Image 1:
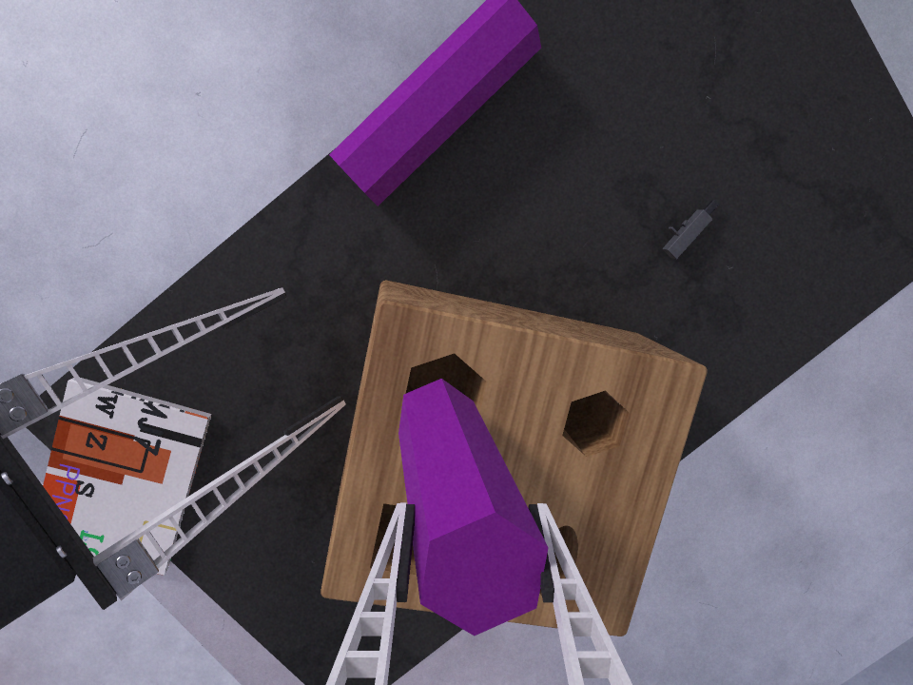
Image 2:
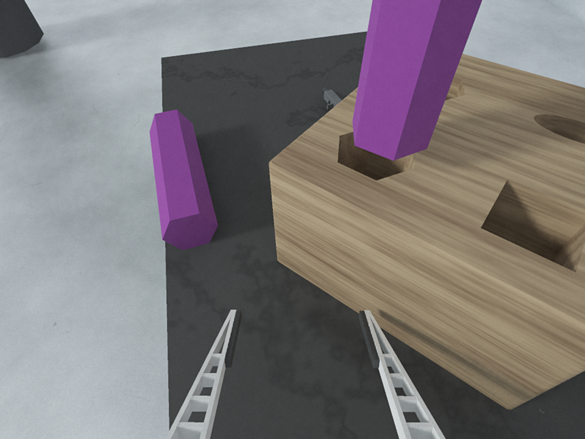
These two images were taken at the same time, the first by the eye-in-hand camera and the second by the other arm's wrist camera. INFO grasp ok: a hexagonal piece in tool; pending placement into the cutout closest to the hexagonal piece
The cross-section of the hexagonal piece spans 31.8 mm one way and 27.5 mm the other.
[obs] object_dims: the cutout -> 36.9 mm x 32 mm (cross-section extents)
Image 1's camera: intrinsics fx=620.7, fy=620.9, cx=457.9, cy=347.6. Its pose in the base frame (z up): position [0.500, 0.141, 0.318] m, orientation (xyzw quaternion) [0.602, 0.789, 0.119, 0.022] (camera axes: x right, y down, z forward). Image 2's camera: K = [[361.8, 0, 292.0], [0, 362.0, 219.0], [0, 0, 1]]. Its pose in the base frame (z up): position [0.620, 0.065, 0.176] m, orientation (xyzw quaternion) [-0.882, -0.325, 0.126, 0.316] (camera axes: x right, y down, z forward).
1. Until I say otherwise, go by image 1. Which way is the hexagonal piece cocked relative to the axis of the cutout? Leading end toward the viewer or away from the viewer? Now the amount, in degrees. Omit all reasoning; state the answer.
2° toward

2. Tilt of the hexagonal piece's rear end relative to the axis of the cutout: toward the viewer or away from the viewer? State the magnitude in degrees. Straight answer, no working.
2° away

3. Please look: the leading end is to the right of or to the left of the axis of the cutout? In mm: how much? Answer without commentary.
5 mm left

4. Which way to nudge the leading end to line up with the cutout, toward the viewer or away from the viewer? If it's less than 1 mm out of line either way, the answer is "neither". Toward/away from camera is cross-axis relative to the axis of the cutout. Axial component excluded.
toward

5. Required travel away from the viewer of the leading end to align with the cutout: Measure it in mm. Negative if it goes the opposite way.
-3

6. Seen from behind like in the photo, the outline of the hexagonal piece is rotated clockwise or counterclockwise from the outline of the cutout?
counterclockwise

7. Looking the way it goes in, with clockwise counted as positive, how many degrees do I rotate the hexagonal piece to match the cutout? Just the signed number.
+5

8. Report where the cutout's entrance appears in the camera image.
x=444, y=396

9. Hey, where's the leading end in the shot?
x=436, y=417

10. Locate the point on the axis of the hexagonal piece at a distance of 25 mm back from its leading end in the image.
x=443, y=441

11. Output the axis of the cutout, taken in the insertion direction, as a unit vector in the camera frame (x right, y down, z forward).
[-0.11, -0.21, 0.97]

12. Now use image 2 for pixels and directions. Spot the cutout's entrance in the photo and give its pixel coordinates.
x=375, y=151

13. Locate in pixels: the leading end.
x=388, y=134

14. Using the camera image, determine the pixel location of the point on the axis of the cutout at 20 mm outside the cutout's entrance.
x=383, y=111

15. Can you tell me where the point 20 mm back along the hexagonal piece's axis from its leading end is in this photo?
x=400, y=87

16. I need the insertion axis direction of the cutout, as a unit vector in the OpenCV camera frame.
[0.02, 0.64, 0.77]

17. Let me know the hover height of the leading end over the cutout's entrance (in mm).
13

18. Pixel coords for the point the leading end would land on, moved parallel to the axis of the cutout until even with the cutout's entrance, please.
x=382, y=160

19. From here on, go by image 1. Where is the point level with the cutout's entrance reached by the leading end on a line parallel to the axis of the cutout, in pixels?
x=433, y=406

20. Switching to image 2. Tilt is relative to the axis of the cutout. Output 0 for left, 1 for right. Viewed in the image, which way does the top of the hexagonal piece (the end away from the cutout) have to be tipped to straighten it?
0

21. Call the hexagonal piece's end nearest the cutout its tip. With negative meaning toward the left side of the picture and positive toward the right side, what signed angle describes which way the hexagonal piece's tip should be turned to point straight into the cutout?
+2°
